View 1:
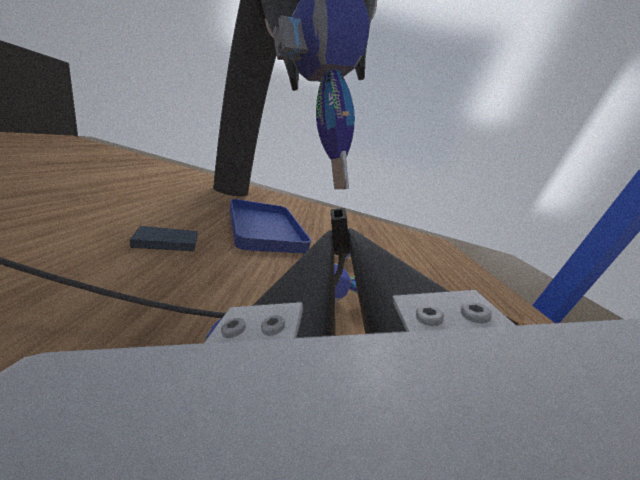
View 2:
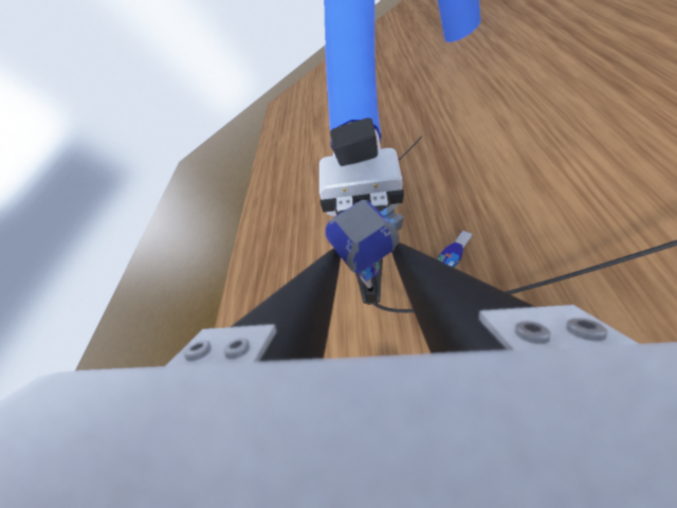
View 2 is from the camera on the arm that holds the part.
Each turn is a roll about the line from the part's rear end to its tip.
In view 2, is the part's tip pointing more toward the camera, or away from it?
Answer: Away

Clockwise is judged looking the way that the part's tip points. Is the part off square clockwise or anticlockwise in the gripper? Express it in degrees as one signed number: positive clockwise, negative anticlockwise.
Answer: -31.5

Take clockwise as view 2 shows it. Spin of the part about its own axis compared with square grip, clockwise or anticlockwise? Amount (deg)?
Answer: Anticlockwise, 31.5 deg

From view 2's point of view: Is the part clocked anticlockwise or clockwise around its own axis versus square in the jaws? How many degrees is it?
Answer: Anticlockwise, 31.5 deg
